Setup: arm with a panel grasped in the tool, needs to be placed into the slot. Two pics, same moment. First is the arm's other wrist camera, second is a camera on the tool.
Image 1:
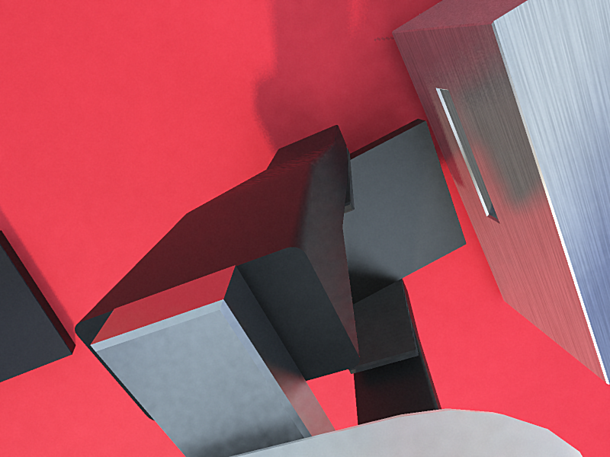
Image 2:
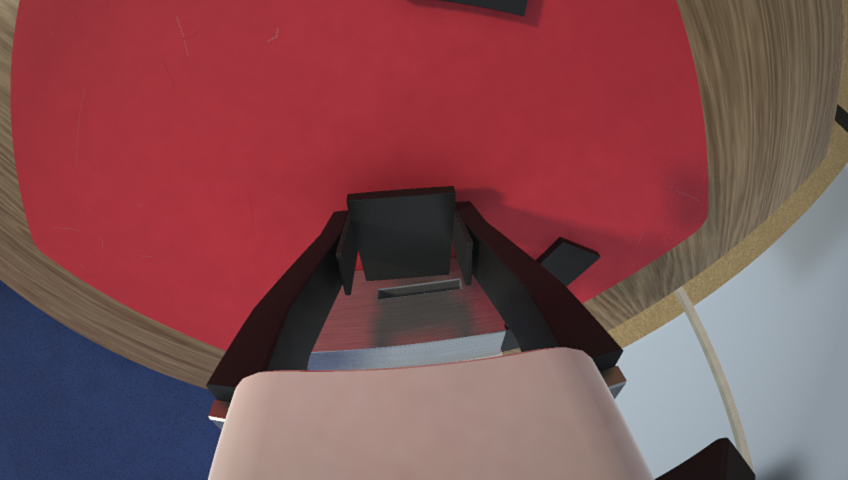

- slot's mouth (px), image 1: (469, 159)
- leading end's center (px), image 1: (443, 184)
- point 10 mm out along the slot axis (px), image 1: (441, 176)
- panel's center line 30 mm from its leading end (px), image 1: (360, 227)
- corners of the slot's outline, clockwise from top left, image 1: (437, 90), (447, 91), (498, 221), (487, 215)
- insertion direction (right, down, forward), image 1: [0.85, -0.53, 0.00]
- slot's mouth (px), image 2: (419, 289)
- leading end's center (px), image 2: (407, 274)
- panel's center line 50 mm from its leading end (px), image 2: (401, 204)
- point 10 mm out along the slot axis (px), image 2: (417, 278)
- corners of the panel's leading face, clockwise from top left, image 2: (366, 274), (447, 267), (449, 274), (366, 281)
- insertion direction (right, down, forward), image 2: [0.09, 0.67, 0.74]
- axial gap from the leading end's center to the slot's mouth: 9 mm
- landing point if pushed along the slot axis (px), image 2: (409, 283)
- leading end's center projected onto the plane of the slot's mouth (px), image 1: (466, 169)

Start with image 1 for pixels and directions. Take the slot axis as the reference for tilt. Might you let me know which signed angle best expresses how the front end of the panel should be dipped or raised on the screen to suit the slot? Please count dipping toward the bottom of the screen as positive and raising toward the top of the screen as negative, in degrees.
-3.9°

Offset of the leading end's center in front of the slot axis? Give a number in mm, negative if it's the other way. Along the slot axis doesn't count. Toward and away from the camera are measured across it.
-7

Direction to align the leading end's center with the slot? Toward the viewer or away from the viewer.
toward

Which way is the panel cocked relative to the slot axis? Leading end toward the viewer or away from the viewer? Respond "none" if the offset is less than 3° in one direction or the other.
none

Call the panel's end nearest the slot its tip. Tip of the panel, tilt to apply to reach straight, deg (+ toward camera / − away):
2.1°

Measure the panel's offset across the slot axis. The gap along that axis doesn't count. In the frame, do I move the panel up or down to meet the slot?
up
